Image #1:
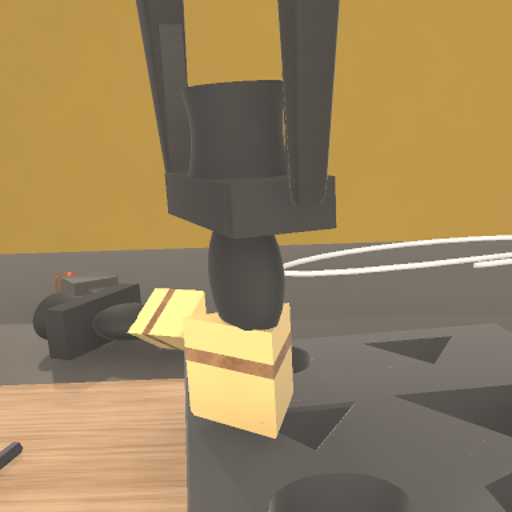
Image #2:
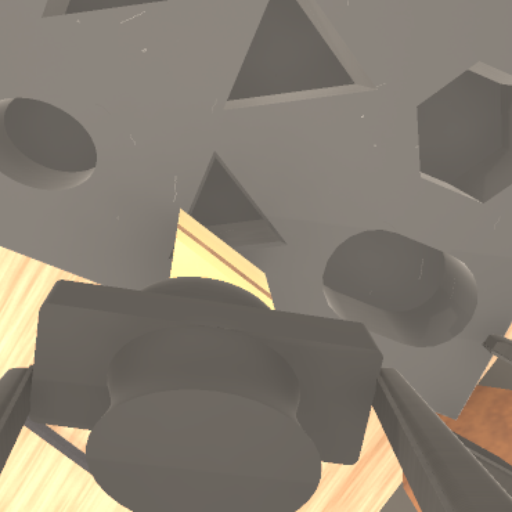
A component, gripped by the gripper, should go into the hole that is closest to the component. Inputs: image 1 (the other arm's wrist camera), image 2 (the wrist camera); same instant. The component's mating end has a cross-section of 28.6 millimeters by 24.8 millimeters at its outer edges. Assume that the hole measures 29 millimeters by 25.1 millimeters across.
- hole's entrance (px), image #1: (303, 420)
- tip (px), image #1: (253, 416)
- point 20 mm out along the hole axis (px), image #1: (300, 345)
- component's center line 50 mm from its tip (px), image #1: (241, 217)
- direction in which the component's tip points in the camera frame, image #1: [0.05, 0.95, 0.30]
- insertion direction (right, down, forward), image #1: [0.05, 0.95, 0.30]
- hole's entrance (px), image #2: (223, 219)
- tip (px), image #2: (203, 262)
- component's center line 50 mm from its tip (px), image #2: (203, 357)
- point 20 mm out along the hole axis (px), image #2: (226, 243)
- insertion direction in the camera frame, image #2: [0.00, -0.22, 0.97]
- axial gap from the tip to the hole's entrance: 2 mm
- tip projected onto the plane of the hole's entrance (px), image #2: (203, 260)
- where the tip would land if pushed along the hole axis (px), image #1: (254, 423)

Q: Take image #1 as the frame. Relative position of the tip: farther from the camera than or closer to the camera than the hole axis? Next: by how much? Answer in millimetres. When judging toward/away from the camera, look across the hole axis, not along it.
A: closer, 1 mm

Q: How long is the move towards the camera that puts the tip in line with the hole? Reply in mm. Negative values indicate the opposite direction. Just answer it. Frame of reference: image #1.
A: -1

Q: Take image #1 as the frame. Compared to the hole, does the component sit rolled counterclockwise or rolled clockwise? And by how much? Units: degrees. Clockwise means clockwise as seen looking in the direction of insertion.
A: counterclockwise, 14 degrees

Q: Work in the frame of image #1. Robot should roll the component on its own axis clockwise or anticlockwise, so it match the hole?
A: clockwise

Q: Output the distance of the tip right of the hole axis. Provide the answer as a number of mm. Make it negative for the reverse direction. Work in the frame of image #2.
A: -6

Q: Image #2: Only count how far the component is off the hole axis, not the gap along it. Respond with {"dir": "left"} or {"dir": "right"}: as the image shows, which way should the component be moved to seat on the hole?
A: {"dir": "right"}
